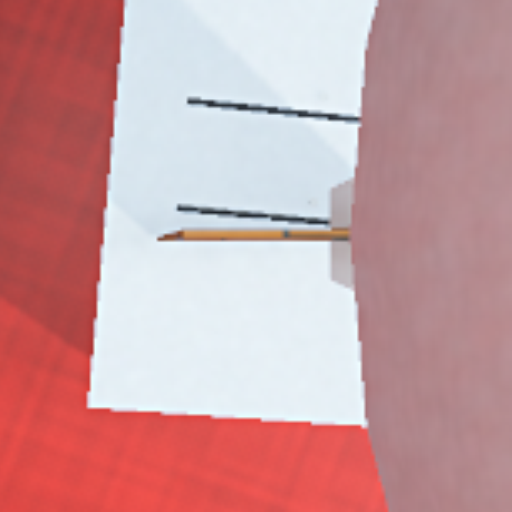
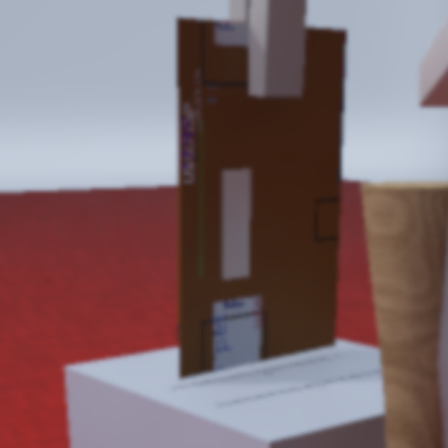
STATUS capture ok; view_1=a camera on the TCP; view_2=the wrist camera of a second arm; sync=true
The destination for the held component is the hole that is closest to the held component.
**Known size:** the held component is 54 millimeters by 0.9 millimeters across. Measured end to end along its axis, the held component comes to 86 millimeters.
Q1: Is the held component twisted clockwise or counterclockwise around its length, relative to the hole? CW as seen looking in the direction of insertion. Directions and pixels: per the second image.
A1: Counterclockwise
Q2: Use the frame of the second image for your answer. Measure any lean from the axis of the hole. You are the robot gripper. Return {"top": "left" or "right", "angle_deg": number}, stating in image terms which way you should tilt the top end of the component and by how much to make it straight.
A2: {"top": "left", "angle_deg": 3}
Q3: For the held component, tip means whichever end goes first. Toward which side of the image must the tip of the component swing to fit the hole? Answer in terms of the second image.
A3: Right
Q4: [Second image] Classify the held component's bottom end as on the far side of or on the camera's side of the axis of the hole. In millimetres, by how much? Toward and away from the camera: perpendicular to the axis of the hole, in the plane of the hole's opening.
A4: Far side, 5 mm
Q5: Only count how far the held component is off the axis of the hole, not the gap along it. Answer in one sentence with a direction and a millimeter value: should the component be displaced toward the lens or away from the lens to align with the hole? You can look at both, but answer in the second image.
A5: It should be displaced 5 mm toward the lens.
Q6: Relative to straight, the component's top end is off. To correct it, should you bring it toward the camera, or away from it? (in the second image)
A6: away
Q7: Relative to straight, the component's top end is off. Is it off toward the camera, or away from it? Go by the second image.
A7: toward
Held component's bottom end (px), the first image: (293, 239)
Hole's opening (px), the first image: (311, 220)
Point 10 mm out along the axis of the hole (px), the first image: (320, 223)
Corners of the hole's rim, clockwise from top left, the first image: (182, 205), (436, 229), (435, 235), (181, 211)
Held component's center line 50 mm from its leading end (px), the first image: (346, 236)
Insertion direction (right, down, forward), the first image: [-0.13, -0.06, 0.99]
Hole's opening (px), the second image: (260, 371)
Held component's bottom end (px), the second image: (262, 361)
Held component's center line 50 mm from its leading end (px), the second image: (265, 172)
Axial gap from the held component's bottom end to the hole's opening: 1 mm
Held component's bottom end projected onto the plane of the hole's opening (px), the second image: (262, 366)
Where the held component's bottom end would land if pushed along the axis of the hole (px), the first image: (292, 238)
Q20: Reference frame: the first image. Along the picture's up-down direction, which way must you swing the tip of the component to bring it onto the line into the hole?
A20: Upward
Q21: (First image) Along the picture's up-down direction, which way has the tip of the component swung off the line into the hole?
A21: Downward
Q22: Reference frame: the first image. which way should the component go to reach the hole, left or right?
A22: right
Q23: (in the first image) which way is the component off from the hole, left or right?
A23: left
